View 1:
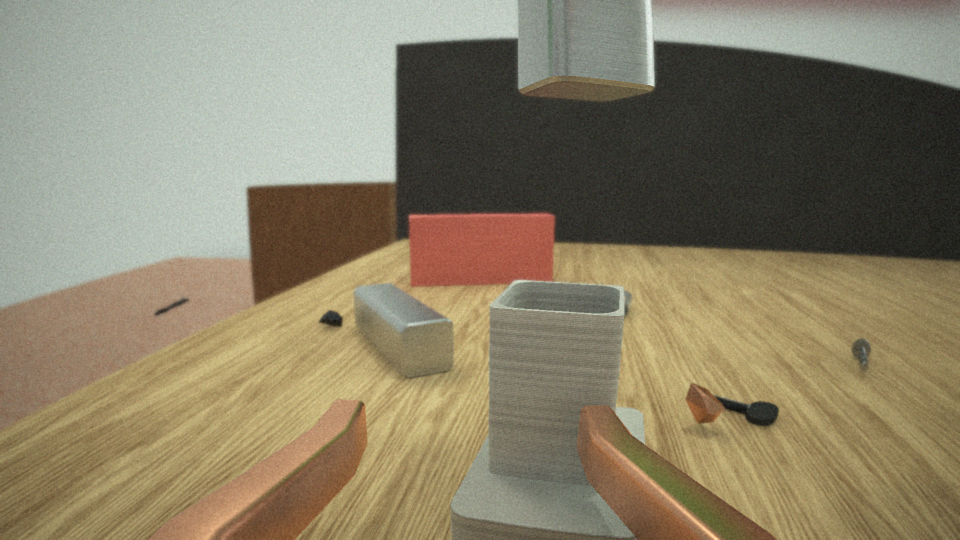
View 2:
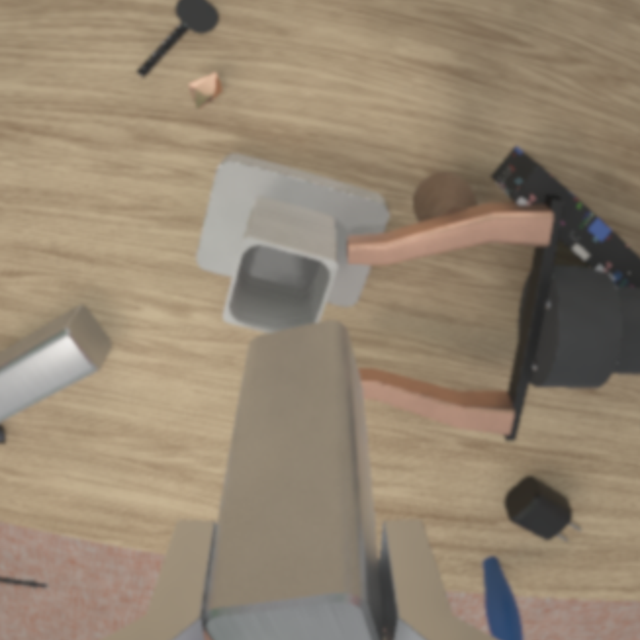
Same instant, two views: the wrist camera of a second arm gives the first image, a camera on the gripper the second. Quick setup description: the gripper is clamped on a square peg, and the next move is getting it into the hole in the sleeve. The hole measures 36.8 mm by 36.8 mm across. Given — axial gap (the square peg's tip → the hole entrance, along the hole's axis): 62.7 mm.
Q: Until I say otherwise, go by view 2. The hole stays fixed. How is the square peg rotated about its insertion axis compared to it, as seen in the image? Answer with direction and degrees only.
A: counterclockwise 31 degrees
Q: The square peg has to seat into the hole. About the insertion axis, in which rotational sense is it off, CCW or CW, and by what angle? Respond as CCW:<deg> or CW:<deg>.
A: CCW:31
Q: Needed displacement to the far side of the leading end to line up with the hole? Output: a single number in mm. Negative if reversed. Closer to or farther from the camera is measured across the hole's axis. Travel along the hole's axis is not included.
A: +4
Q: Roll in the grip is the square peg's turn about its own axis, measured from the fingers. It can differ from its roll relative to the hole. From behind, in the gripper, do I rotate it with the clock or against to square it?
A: with
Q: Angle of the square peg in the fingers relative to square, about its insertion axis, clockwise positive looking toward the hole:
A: -15°
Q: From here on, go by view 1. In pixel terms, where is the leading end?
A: (584, 92)
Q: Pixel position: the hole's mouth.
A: (562, 295)
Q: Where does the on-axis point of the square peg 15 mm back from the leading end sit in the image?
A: (583, 42)
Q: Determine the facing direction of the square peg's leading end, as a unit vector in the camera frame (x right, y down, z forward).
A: [0.00, 0.98, 0.19]
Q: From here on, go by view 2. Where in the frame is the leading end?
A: (306, 368)
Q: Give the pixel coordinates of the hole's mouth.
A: (278, 292)
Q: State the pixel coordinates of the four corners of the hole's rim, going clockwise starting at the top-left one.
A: (245, 240), (335, 264), (309, 340), (225, 319)
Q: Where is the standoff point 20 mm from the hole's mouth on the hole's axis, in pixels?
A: (275, 315)
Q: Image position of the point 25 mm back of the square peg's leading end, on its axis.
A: (305, 415)
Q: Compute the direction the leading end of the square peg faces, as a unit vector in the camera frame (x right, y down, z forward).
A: [0.03, -0.56, 0.83]
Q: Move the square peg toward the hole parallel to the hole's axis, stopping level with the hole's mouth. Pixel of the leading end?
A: (308, 285)
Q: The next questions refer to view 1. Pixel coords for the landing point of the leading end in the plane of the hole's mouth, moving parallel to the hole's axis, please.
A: (579, 305)
